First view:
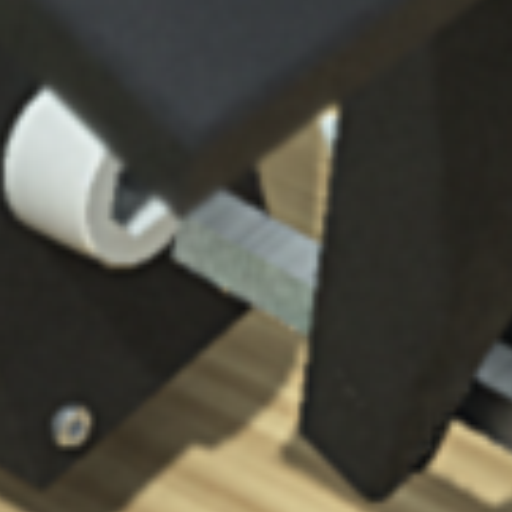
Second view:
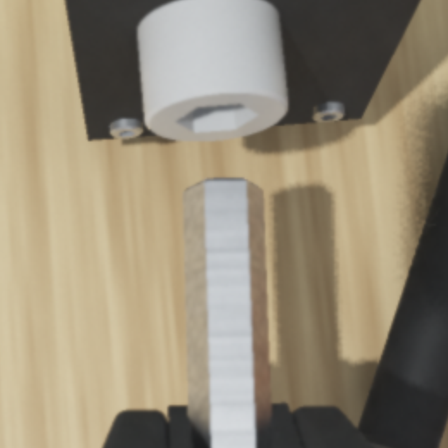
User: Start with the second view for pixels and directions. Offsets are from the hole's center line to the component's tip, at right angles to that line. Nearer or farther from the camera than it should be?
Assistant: farther
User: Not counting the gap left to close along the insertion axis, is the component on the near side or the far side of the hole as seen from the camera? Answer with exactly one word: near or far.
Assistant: far
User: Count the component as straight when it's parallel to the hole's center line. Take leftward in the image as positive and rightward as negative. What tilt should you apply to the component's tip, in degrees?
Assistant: 4°
